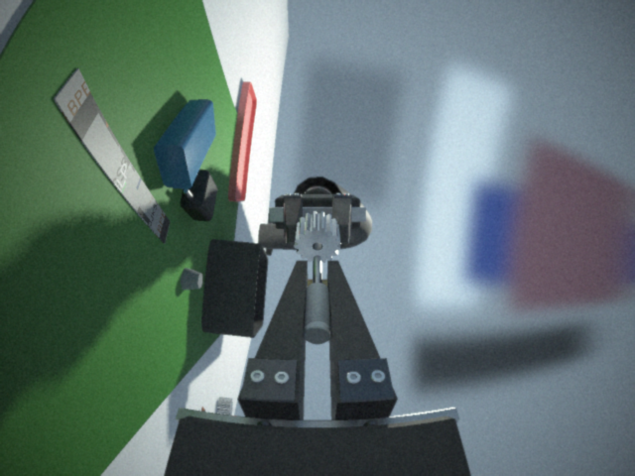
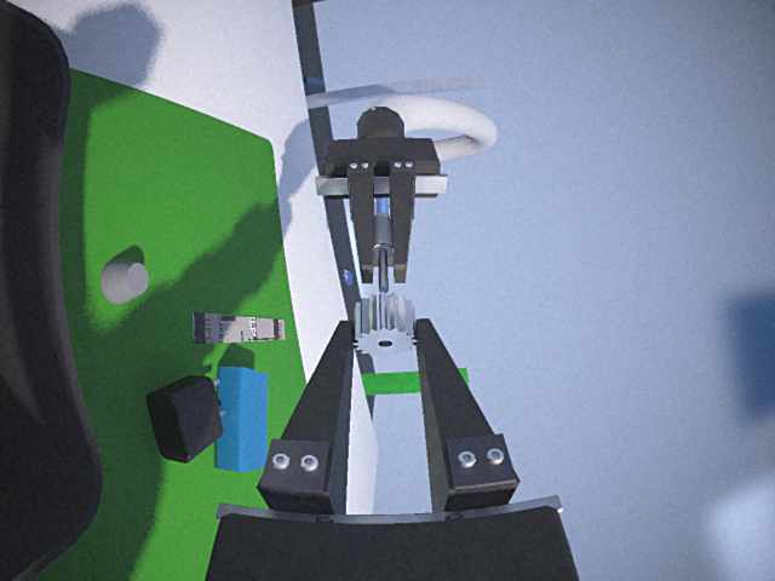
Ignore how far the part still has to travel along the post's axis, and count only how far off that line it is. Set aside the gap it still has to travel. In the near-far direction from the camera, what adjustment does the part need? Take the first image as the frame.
Move it farther from the camera.
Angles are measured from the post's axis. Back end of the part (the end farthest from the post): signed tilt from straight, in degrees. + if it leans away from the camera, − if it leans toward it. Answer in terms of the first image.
-8°
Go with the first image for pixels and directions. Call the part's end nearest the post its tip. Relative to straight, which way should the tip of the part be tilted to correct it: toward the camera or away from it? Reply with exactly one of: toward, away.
toward
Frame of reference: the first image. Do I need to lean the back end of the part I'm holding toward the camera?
No.
